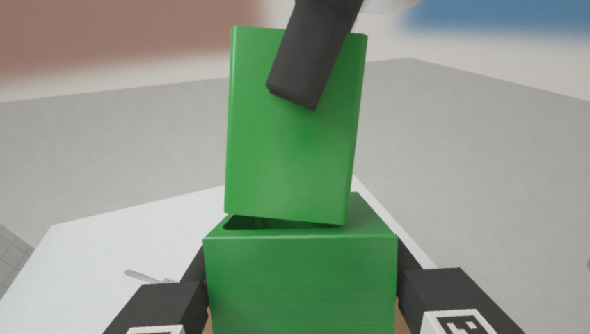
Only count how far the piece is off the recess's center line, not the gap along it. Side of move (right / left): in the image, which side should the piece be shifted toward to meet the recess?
Left
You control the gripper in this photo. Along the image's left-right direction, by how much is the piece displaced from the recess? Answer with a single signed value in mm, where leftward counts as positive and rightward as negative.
-1.7 mm
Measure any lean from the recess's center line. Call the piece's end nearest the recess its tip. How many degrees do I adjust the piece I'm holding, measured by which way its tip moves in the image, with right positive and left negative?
7°
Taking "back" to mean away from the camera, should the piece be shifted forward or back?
back
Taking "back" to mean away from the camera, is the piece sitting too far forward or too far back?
too far forward
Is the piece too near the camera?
Yes
